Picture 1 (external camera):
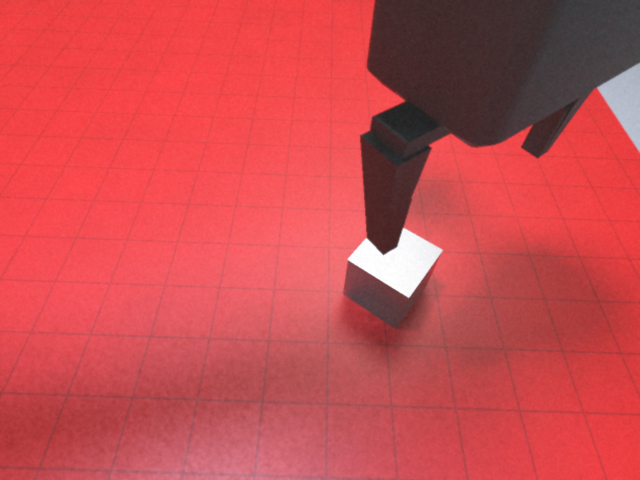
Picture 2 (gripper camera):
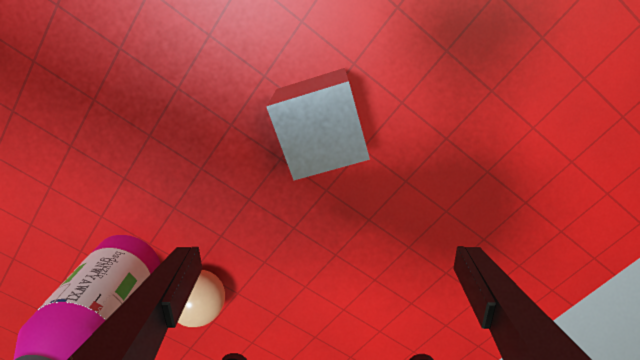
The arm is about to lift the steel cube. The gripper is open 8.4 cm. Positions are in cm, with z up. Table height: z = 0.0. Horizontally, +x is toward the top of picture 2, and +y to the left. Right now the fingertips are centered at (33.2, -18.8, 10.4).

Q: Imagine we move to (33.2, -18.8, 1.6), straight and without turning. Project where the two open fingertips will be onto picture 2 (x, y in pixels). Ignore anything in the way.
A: (249, 158) and (404, 157)

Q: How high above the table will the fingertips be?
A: 1.6 cm

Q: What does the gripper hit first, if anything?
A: Nothing
